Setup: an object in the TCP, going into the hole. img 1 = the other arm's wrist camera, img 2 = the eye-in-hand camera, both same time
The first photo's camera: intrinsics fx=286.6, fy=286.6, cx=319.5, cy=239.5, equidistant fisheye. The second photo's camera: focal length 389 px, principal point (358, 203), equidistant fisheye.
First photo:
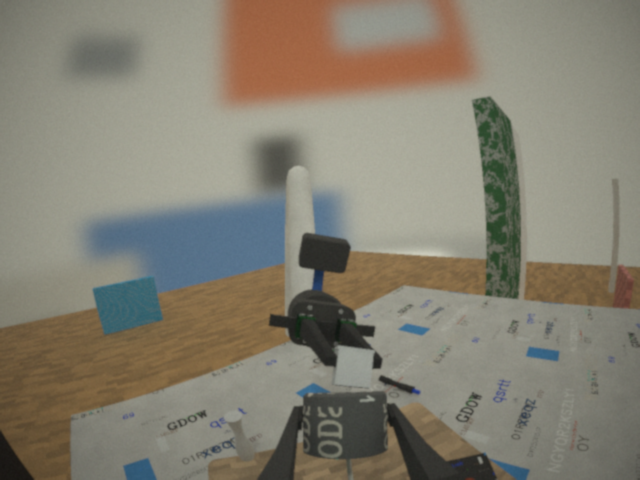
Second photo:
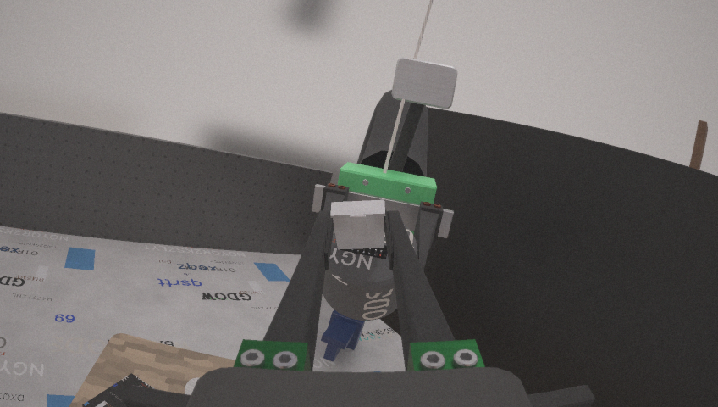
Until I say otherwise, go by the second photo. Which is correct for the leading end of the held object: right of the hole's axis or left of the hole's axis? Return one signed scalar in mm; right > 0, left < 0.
-2.1
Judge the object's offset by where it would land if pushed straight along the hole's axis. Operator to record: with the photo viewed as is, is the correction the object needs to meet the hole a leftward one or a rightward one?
Rightward
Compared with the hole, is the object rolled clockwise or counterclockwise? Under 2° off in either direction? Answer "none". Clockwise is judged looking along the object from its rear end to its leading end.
Counterclockwise
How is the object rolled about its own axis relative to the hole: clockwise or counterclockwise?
Counterclockwise
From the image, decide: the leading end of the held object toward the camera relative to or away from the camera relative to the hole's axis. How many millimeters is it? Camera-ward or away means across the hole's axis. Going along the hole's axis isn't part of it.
Away, 0.2 mm
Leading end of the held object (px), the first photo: (350, 386)
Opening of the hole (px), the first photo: (347, 392)
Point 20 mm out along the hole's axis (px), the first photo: (346, 363)
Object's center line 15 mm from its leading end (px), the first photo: (353, 364)
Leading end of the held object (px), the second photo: (361, 242)
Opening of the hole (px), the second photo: (364, 248)
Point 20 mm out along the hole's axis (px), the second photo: (367, 222)
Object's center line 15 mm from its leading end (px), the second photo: (359, 223)
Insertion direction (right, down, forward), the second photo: [-0.07, 0.70, 0.71]
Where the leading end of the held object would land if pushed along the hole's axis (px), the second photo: (360, 247)
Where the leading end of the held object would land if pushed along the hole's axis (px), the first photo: (350, 392)
